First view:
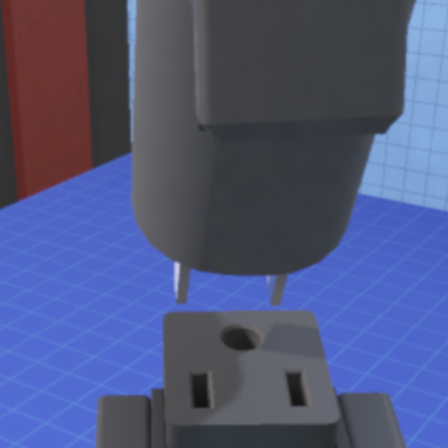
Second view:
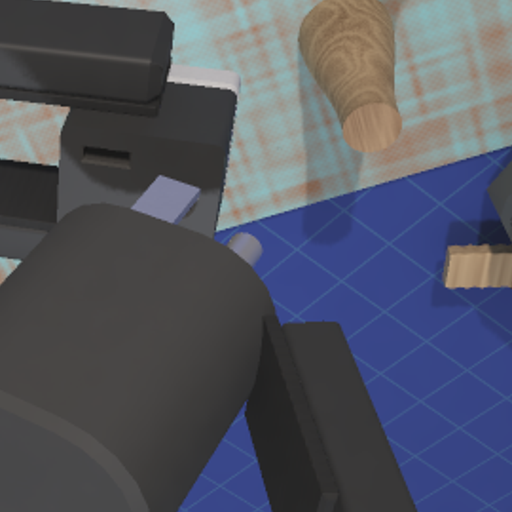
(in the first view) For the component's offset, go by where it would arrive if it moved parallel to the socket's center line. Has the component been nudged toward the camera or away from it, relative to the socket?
Away from it

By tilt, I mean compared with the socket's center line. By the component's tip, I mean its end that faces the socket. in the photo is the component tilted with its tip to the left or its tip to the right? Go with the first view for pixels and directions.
left

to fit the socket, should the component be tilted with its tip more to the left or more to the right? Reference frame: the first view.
right

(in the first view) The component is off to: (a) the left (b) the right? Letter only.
a

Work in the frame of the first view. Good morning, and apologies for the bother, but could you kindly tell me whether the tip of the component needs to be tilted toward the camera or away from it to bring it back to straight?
Toward
